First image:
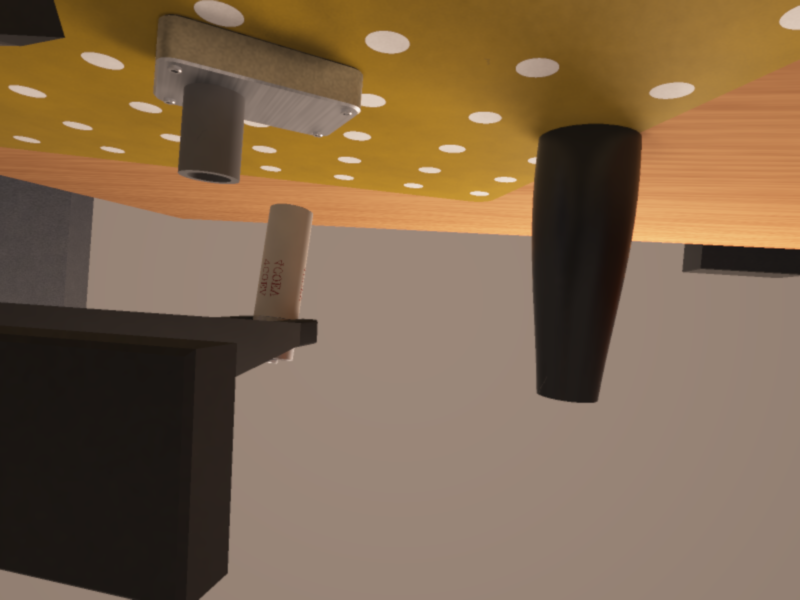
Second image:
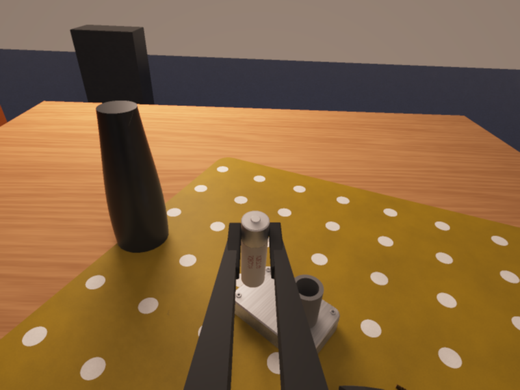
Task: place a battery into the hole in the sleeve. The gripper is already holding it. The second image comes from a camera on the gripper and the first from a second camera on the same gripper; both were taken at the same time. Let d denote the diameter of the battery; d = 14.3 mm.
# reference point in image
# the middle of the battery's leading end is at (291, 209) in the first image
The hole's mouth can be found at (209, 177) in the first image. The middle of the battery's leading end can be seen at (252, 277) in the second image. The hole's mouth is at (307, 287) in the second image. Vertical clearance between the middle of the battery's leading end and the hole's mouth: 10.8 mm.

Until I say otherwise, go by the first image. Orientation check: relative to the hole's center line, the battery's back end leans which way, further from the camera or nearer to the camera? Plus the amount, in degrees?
nearer, 7.3 deg

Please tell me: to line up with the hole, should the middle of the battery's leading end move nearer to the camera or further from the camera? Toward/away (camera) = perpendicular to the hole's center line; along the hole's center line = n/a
further

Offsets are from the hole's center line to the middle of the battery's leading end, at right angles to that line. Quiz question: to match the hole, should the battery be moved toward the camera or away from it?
Away from it

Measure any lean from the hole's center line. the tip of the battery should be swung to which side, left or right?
left

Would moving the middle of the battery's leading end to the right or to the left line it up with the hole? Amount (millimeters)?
left, 28.1 mm

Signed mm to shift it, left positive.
28.1 mm

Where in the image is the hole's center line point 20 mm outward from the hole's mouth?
(205, 233)

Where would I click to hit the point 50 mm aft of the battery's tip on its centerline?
(270, 358)

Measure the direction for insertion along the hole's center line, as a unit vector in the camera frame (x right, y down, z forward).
[0.08, -1.00, -0.02]

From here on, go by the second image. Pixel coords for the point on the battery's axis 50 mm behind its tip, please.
(255, 220)

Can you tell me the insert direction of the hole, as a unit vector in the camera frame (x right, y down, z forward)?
[-0.04, 0.83, 0.55]

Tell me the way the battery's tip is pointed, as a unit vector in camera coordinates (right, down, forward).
[-0.04, 0.74, 0.67]

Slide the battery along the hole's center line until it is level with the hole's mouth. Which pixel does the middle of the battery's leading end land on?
(252, 289)

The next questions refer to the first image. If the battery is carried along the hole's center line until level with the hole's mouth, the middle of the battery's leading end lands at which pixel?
(294, 177)

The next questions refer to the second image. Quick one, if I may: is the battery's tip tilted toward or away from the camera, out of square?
Away

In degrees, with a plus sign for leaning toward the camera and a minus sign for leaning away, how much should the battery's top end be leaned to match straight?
-8.4°
